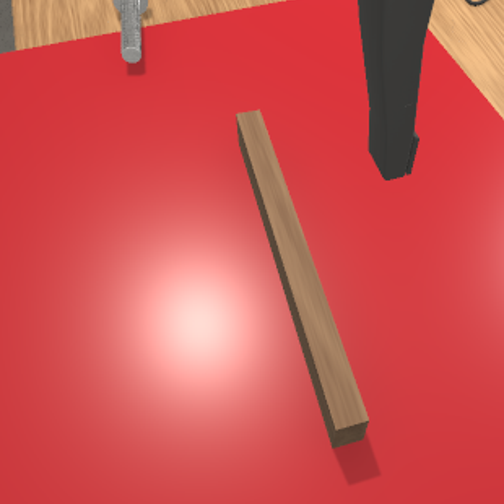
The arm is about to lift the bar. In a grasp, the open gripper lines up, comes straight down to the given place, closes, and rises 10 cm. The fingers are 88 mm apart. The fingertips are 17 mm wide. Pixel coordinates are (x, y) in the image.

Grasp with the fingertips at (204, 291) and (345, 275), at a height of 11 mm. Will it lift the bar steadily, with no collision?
Yes.
